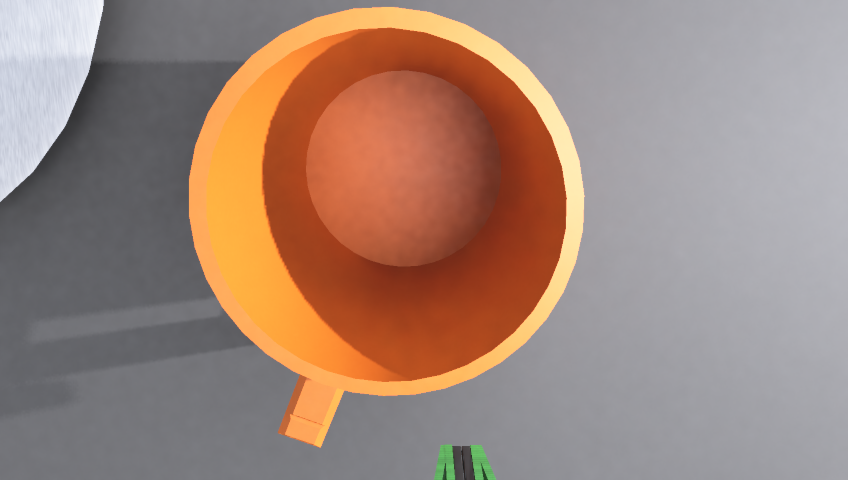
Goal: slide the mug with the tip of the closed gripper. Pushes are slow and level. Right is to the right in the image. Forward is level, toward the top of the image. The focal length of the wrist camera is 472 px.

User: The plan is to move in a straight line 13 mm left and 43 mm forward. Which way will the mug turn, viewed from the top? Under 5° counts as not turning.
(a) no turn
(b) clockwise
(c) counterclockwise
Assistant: a

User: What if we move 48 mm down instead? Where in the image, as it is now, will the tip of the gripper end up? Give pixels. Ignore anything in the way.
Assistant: [450, 363]
